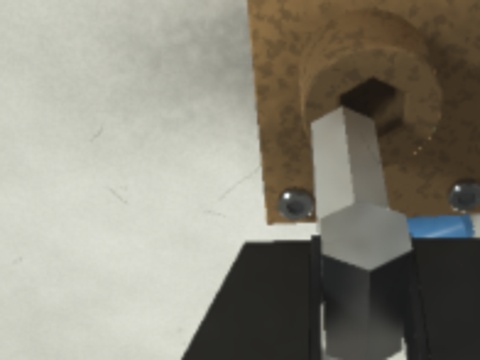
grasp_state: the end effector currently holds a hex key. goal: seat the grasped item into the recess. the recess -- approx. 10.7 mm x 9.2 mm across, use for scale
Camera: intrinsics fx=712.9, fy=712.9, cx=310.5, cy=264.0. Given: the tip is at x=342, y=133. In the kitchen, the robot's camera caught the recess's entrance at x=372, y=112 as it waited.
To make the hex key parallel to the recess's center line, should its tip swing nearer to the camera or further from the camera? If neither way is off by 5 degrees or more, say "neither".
neither
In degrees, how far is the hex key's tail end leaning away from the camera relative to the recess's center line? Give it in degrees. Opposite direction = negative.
3
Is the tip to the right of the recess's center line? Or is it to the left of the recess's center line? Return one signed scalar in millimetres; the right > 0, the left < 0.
-5
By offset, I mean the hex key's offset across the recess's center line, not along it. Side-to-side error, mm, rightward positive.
-5 mm
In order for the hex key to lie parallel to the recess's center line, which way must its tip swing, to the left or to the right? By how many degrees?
left, 1 degree
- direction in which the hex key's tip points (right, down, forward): [-0.04, -0.72, 0.69]
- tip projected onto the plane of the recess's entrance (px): x=339, y=115
